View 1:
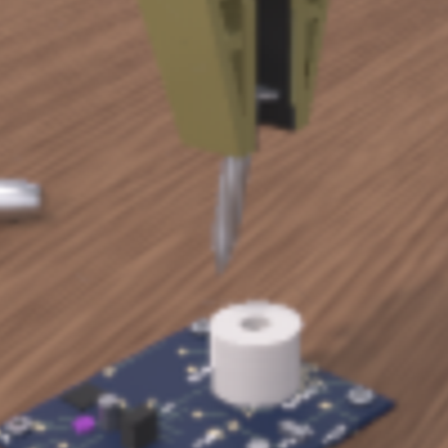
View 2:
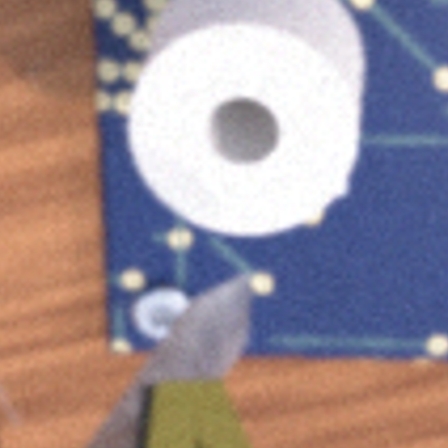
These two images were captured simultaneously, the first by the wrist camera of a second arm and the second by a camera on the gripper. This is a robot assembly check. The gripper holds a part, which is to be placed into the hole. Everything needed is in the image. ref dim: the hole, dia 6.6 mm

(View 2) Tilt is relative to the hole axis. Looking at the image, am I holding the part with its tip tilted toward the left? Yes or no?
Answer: No
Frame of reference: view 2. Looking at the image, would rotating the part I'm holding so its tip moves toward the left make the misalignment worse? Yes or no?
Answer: No
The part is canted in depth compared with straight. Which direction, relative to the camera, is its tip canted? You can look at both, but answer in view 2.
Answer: Toward the camera
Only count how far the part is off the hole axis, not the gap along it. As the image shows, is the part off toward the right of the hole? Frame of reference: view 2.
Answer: Yes
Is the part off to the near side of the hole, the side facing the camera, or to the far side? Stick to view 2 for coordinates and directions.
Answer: far
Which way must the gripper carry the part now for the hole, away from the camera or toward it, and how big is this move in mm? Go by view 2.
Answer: Toward the camera, 8.9 mm.
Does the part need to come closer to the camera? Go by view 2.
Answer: Yes.
